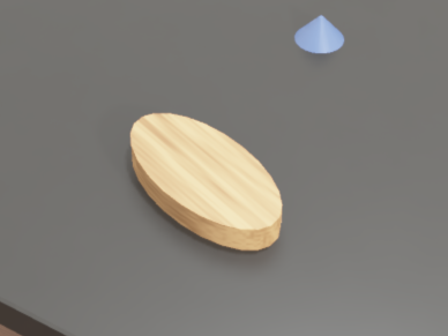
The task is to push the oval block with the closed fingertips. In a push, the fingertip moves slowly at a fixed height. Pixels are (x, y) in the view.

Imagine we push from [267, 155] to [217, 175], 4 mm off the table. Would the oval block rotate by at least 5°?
No.
